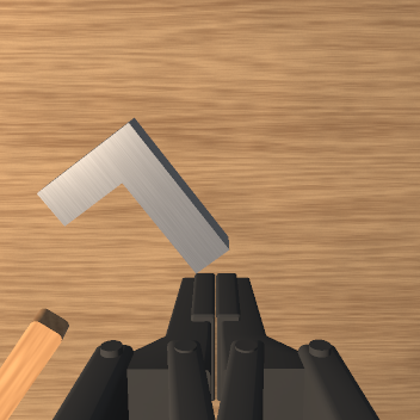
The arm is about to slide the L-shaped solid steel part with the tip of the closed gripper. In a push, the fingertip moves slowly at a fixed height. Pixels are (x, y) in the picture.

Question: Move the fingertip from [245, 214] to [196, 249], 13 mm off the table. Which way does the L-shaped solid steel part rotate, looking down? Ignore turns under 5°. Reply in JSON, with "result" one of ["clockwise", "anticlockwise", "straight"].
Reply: {"result": "clockwise"}

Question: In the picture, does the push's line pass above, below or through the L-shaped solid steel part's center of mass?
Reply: Below it

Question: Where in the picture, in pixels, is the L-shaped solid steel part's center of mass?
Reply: [139, 191]

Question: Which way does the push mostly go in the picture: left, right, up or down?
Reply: left
